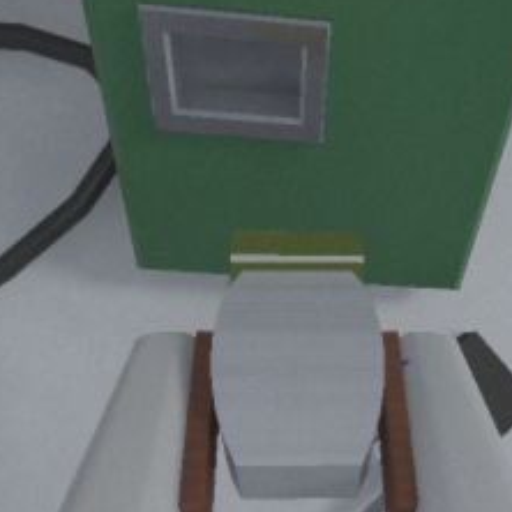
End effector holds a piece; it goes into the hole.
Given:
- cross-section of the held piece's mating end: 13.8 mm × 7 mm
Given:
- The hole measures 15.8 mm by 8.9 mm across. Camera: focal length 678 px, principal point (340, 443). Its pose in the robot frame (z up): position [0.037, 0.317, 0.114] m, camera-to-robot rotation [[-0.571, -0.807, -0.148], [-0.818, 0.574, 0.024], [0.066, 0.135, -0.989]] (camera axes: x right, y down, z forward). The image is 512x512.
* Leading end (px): (297, 253)
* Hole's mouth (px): (237, 81)
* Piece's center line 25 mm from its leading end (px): (299, 447)
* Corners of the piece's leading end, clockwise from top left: (236, 230), (357, 232), (353, 275), (241, 274)
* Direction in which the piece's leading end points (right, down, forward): [-0.04, -0.87, 0.49]
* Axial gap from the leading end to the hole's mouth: 23.8 mm
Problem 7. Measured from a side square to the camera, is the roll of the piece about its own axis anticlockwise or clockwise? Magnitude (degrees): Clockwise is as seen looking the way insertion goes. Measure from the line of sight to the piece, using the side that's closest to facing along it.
0 degrees
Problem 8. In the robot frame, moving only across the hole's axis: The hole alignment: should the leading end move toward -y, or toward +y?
+y
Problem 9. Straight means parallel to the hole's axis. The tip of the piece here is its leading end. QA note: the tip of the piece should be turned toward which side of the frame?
Right
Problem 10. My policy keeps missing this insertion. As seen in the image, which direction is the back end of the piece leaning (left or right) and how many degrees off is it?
Right, 3 degrees
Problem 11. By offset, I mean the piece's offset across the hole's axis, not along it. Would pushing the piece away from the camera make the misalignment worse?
Yes
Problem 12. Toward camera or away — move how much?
5.1 mm toward the camera.
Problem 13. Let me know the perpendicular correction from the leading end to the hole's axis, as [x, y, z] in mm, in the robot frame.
[8.4, 4.3, 4.4]
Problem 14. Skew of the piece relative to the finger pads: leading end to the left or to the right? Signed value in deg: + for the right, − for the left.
0
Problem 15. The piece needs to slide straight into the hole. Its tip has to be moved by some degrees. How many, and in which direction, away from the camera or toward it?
4 degrees, away from the camera.
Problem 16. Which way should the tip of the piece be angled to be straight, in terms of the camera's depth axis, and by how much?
Away from the camera, 4°
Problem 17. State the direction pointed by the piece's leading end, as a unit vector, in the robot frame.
[0.65, -0.46, -0.61]
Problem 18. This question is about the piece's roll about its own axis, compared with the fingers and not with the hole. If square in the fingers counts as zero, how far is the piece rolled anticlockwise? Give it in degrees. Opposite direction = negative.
0
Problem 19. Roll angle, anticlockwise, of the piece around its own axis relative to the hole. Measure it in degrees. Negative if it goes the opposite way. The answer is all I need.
+2
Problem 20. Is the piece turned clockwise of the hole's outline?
No.
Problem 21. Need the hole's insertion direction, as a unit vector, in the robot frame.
[0.59, -0.47, -0.66]
